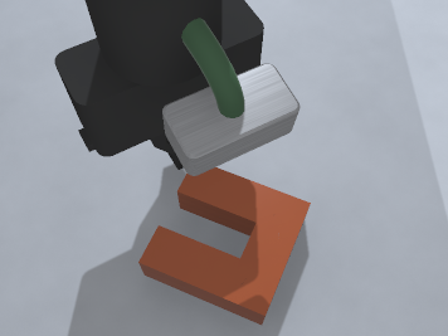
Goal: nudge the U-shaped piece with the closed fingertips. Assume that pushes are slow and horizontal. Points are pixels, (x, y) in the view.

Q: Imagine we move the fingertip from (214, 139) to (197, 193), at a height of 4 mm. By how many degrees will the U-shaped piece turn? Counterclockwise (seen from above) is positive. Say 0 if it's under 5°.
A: 20
